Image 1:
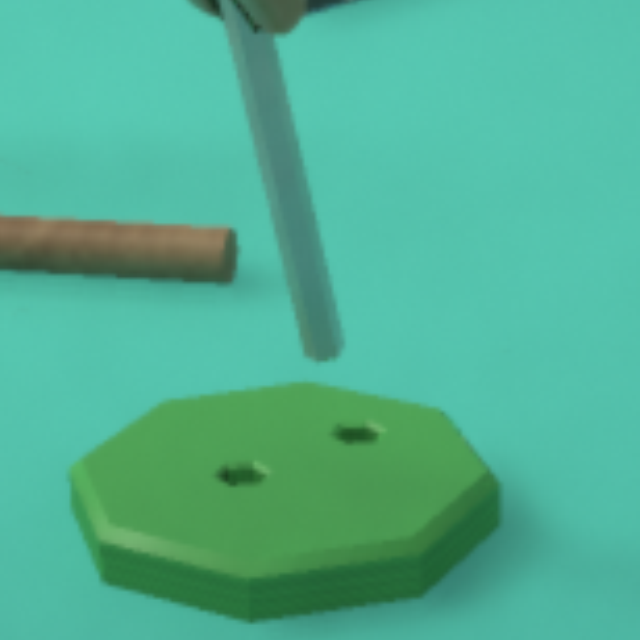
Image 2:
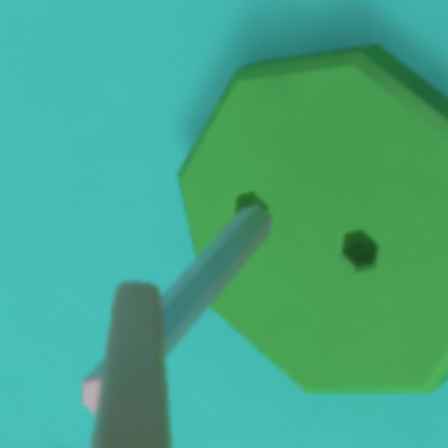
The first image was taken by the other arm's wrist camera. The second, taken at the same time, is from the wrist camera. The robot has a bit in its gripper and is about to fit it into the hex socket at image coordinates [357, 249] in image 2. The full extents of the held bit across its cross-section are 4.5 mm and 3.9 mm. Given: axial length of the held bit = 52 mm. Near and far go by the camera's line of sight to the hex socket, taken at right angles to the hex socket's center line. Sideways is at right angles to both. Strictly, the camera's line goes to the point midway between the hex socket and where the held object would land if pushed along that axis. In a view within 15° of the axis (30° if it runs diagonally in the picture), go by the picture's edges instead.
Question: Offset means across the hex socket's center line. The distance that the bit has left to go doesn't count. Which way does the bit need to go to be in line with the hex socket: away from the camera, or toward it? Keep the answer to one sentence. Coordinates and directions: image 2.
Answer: It needs to go toward the camera.

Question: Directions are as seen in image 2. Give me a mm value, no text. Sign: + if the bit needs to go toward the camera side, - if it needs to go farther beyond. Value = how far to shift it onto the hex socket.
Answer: 0.9

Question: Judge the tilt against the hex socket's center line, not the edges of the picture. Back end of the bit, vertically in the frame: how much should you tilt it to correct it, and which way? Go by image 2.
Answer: 8°, up

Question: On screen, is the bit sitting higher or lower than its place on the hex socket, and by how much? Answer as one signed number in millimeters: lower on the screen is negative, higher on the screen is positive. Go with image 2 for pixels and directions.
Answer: +9.4 mm

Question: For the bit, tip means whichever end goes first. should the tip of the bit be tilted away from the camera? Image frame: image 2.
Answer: no

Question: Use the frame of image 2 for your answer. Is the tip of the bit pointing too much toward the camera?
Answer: No
